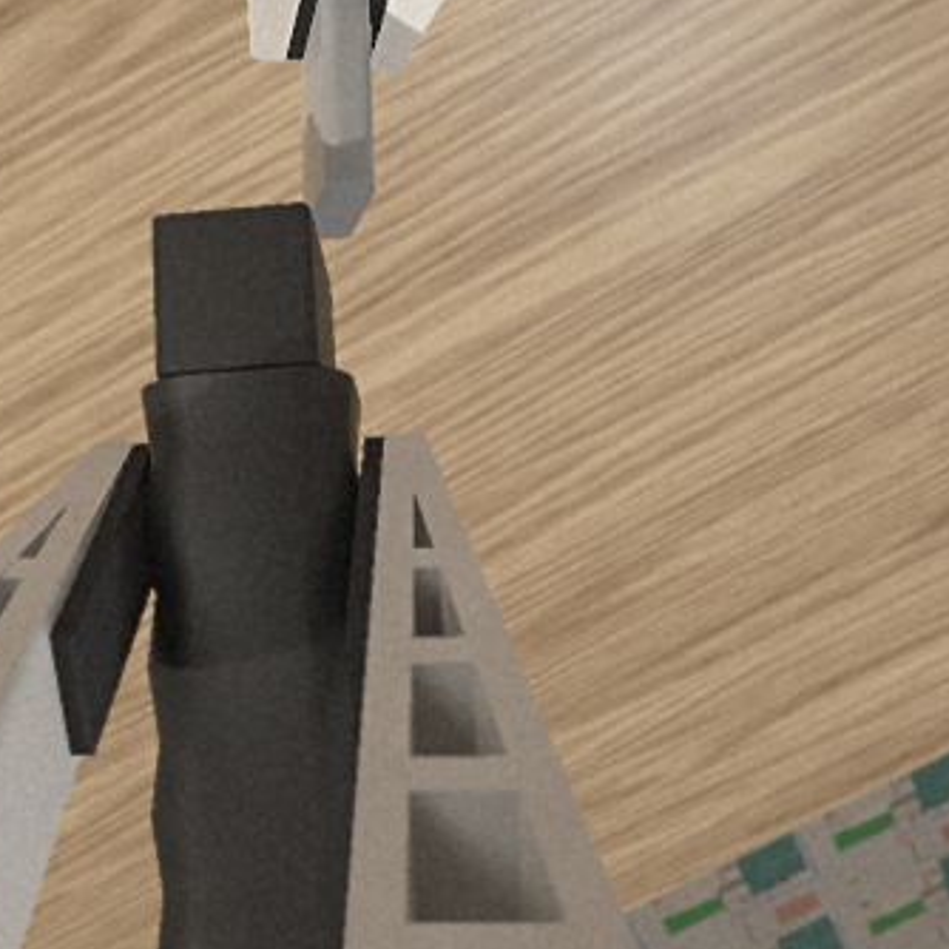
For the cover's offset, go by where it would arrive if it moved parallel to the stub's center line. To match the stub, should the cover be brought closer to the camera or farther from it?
Farther
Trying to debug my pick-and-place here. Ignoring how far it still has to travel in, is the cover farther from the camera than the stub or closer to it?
Closer
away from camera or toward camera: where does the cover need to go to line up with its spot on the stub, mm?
away from camera, 3 mm
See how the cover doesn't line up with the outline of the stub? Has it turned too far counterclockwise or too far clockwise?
counterclockwise
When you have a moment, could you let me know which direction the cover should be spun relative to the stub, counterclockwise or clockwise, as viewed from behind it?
Clockwise
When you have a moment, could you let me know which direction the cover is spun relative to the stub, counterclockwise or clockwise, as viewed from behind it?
Counterclockwise
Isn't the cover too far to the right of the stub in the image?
No
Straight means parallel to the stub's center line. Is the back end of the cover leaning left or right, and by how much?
Right, 2°
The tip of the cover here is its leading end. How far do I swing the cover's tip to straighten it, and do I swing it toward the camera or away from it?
3°, away from the camera
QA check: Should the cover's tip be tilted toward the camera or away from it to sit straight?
The tip should be tilted 3° away from the camera.
